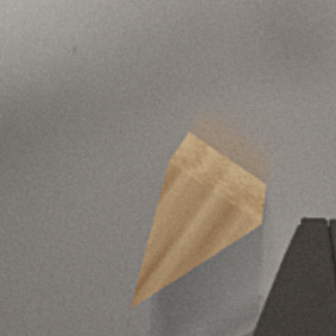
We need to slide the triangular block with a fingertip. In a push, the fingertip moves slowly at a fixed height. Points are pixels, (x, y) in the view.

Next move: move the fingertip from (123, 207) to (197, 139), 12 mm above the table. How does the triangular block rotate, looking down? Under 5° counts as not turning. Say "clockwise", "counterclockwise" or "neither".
clockwise
